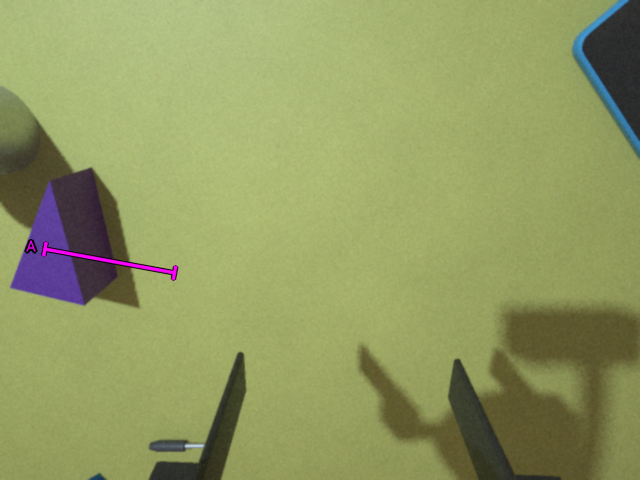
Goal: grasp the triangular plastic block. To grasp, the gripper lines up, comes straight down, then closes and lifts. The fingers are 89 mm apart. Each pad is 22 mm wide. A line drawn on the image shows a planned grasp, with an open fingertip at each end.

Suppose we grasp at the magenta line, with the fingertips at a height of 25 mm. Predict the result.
A finger hits the triangular plastic block on the way in.

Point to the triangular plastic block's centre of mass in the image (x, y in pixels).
[69, 248]
